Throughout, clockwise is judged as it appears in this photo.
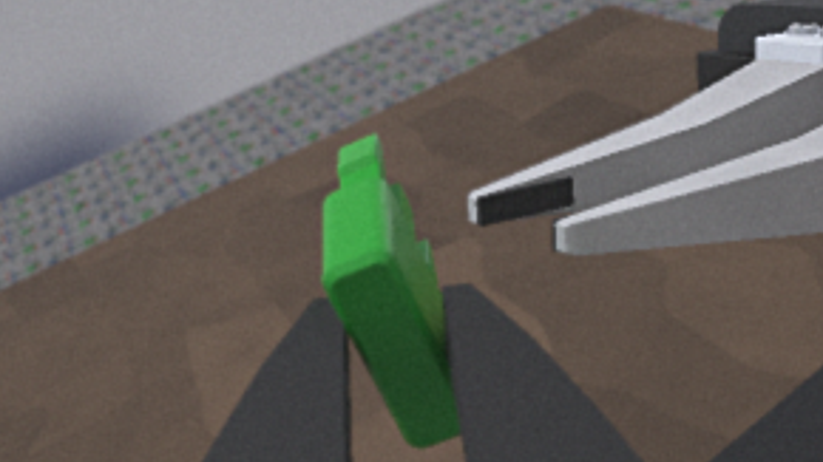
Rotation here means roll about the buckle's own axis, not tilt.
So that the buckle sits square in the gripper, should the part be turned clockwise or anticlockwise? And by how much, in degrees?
18.3° clockwise
